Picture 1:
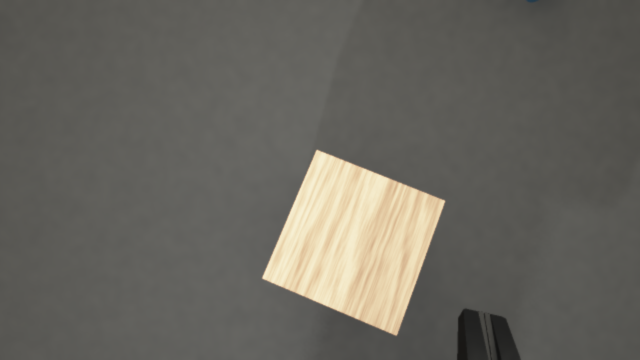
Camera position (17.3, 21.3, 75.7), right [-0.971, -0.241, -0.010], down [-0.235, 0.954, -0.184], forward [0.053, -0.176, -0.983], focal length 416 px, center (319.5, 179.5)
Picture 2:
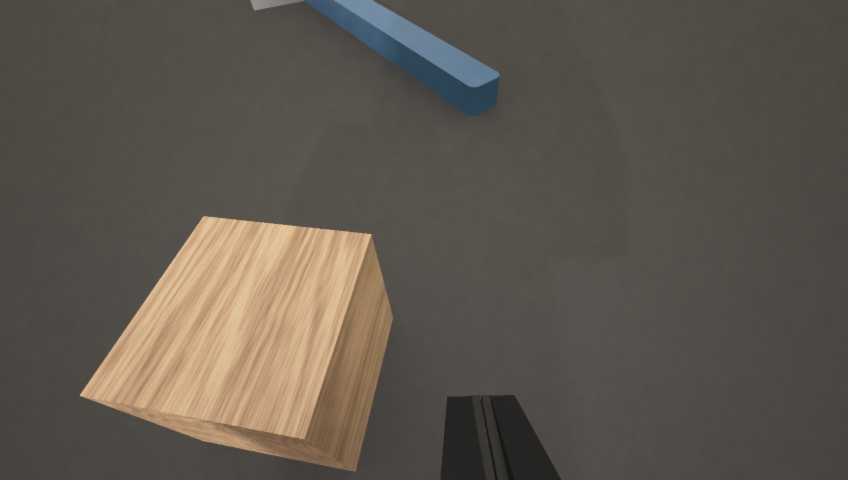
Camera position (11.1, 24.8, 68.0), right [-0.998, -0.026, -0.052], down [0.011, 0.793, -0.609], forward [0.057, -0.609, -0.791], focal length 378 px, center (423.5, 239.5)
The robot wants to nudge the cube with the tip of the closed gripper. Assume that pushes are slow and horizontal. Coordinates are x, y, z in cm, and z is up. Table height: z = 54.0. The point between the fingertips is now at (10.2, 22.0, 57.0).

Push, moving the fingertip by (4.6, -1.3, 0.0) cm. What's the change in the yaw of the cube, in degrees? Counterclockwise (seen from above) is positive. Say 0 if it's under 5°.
0

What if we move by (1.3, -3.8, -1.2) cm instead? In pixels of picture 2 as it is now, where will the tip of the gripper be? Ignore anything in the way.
(435, 301)

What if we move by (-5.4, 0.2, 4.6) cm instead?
(827, 346)
